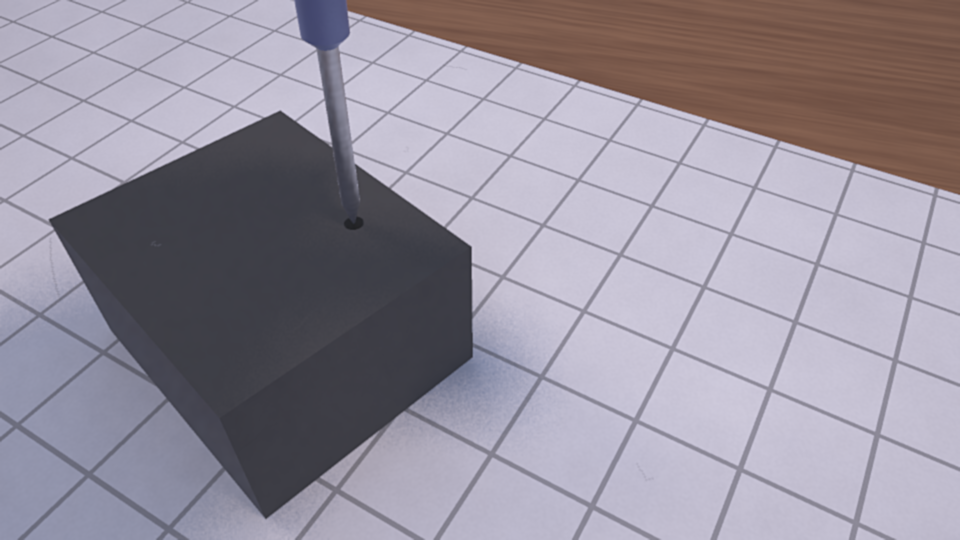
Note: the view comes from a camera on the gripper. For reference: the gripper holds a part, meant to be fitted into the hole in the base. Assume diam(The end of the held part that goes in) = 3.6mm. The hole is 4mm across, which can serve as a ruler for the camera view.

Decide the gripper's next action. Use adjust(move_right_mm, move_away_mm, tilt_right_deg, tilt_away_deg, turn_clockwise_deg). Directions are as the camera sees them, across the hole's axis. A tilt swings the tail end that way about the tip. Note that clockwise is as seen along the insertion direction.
adjust(0.0, 0.0, -1, 0, 0)
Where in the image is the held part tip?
[353, 222]
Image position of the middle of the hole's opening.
[353, 223]
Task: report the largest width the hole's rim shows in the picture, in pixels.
21 px
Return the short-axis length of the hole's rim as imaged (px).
13 px
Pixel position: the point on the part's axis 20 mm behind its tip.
[341, 138]
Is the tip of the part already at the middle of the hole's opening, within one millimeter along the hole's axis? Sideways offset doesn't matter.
Yes
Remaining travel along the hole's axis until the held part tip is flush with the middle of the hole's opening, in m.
0.0002 m
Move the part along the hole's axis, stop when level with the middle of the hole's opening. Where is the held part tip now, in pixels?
[353, 223]
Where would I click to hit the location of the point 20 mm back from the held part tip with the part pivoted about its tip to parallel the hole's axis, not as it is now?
[339, 138]
